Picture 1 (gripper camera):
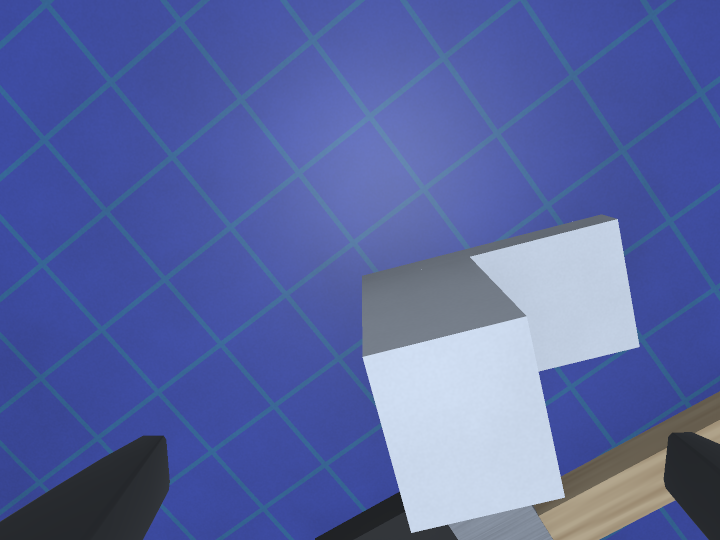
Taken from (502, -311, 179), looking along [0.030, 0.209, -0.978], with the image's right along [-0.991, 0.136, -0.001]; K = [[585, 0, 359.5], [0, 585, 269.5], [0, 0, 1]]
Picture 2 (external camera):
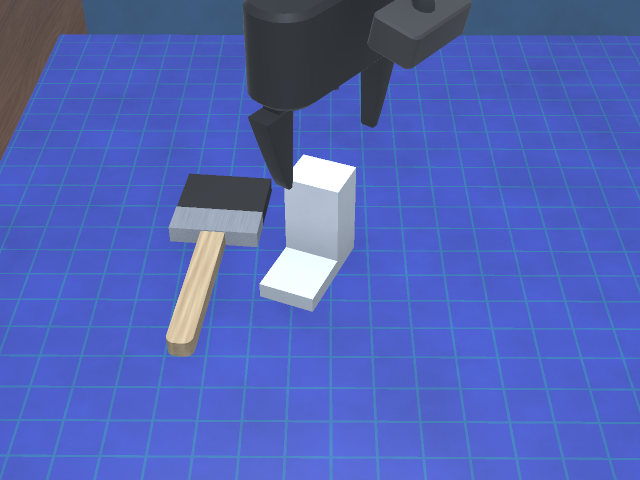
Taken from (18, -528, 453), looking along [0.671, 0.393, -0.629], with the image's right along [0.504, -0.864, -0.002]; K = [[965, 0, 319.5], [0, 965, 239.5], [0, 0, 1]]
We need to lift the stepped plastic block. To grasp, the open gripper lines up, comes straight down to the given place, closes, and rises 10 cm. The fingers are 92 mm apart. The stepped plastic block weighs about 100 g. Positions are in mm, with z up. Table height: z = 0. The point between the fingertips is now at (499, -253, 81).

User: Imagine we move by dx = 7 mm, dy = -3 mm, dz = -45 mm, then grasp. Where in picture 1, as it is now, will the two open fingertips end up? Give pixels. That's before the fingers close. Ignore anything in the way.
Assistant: (195, 360) and (551, 358)

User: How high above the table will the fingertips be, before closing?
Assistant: 36 mm

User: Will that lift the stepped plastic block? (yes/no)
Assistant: yes

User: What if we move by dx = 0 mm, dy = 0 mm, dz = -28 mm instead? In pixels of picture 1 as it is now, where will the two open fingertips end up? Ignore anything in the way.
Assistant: (207, 396) and (603, 394)

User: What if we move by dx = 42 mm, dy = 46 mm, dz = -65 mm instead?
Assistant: (133, 500) and (428, 499)

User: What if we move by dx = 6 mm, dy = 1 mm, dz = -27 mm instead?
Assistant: (180, 408) and (579, 405)

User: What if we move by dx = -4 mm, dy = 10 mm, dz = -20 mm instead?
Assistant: (222, 452) and (637, 450)

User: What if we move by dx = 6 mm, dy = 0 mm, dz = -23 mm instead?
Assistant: (173, 409) and (584, 407)

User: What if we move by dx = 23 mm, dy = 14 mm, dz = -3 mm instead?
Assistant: (75, 532) and (543, 529)
